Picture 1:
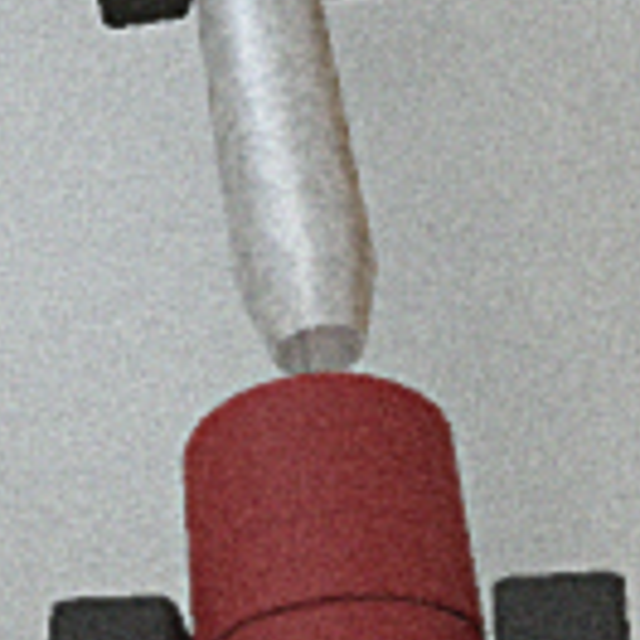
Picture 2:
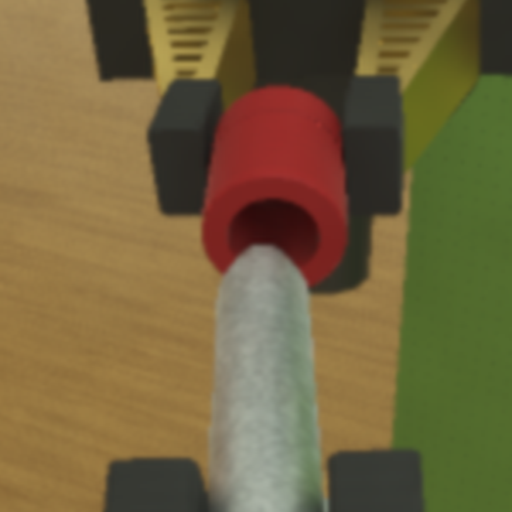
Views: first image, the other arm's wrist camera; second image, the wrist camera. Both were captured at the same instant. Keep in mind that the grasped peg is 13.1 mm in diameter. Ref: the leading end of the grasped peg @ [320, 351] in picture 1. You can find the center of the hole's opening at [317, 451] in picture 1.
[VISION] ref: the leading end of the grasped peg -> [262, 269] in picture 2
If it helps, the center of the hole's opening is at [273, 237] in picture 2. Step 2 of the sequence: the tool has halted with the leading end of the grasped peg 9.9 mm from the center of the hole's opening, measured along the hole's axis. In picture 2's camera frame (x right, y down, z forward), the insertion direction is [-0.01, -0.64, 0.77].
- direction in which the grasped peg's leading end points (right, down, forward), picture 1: [0.21, 0.86, -0.47]

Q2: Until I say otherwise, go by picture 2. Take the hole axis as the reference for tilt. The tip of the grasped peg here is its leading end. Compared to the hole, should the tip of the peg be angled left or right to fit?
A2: Right.

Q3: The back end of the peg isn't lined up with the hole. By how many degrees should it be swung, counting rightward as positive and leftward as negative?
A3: -2°
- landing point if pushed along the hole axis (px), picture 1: [330, 443]
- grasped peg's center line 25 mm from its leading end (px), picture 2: [263, 362]
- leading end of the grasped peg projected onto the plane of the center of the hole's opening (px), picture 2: [265, 232]
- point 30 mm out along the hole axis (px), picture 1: [292, 197]
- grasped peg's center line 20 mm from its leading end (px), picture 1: [288, 174]

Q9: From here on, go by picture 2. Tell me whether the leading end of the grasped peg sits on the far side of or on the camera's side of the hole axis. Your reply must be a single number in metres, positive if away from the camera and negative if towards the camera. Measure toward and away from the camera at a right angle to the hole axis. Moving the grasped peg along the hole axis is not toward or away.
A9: -0.0009

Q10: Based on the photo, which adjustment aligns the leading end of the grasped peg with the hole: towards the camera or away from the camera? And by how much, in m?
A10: 0.0009 m away
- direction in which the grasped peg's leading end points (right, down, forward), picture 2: [-0.06, -0.54, 0.84]
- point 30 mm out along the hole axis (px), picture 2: [266, 362]

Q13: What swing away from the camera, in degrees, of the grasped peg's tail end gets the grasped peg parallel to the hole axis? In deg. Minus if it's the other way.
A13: 7

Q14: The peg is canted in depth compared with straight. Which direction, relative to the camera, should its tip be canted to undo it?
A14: Toward the camera

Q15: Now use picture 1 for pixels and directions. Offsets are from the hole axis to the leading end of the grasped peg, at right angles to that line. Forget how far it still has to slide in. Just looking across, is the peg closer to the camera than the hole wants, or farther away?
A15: closer

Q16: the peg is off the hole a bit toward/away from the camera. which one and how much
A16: toward, 1.1 mm
